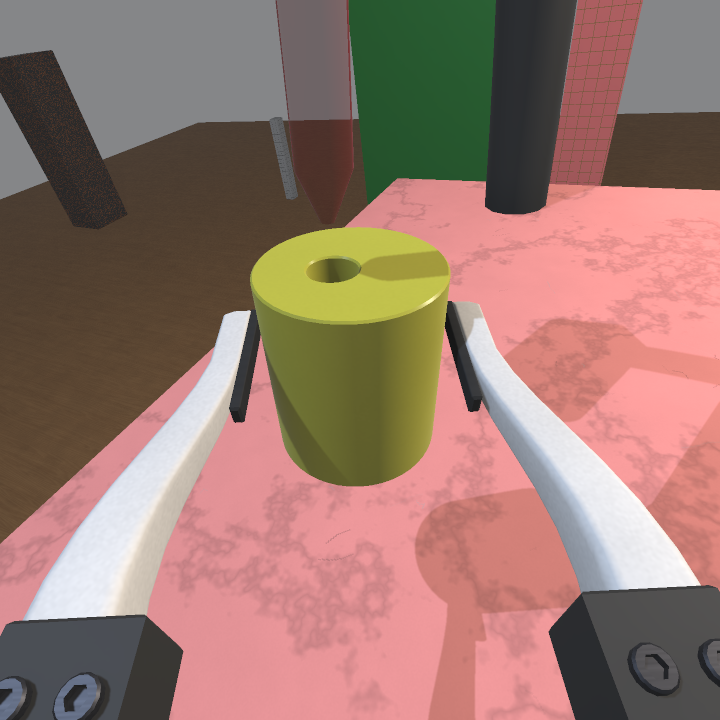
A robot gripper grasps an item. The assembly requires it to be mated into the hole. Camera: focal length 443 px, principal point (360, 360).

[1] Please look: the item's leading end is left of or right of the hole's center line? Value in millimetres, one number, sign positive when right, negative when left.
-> -0.3
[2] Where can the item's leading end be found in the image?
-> (327, 221)
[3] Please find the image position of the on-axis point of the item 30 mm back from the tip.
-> (314, 41)
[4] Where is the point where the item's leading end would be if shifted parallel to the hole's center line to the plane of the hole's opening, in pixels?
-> (331, 272)
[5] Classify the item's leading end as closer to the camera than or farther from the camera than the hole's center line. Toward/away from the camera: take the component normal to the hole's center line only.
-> closer
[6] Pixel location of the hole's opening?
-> (332, 268)
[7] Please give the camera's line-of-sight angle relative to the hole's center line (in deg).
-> 63°
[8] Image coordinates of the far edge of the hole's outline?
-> (331, 256)
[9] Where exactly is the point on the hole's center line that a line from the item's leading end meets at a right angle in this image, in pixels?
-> (328, 218)
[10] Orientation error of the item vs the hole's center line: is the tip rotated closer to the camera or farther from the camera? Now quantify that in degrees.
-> closer, 3°
